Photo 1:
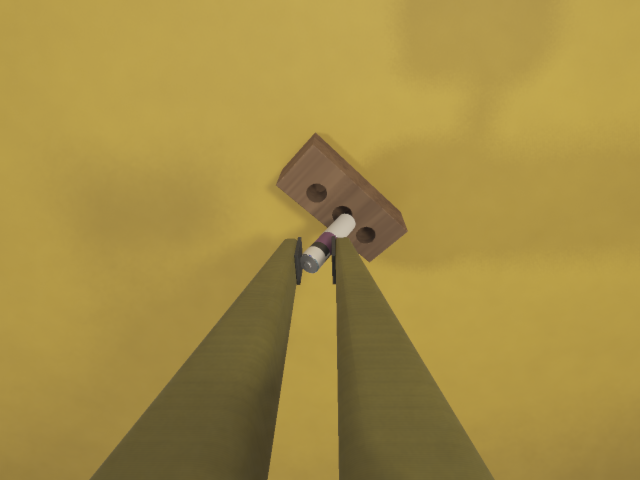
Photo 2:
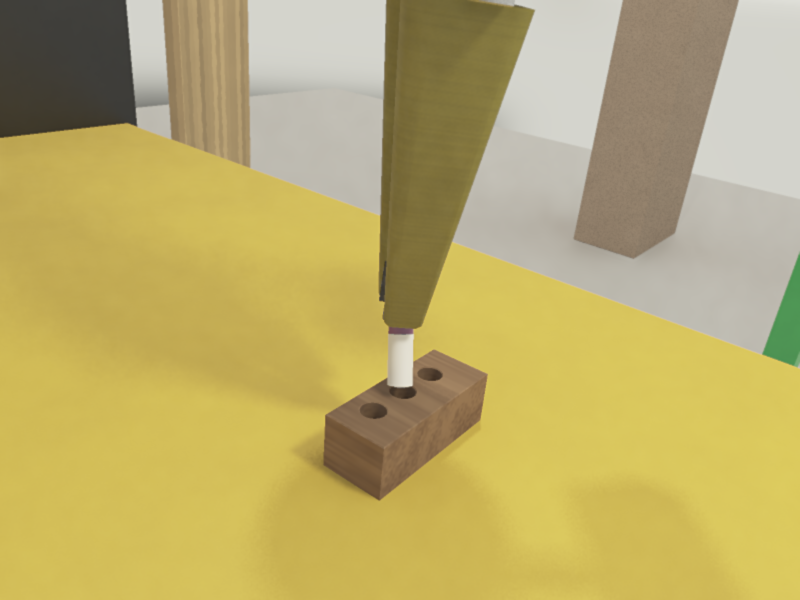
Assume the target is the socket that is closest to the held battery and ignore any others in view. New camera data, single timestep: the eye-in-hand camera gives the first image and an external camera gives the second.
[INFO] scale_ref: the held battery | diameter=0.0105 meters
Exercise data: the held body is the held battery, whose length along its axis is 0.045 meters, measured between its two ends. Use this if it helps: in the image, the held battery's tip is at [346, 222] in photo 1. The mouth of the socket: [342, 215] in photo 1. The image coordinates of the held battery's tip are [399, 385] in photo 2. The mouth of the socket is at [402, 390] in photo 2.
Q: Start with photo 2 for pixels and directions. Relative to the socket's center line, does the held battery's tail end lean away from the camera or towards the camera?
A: away

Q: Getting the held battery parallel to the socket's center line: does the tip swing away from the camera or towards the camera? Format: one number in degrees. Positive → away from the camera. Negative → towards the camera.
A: 24.9

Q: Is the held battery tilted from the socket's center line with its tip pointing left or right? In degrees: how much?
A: right, 4.5 degrees

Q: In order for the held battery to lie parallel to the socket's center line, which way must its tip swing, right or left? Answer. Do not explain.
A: left

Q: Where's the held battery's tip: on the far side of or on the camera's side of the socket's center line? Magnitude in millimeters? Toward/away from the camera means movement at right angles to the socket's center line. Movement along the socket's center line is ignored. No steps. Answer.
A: camera's side, 2.9 mm

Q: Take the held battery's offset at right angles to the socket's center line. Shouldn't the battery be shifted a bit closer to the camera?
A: No
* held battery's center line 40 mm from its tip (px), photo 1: [312, 259]
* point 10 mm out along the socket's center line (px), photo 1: [342, 223]
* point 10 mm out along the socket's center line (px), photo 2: [404, 370]
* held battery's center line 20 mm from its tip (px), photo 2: [400, 337]
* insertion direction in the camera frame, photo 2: [-0.08, 0.89, 0.44]
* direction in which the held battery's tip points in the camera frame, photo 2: [-0.02, 1.00, 0.02]
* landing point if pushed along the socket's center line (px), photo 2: [399, 394]
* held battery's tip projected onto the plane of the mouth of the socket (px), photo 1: [346, 218]
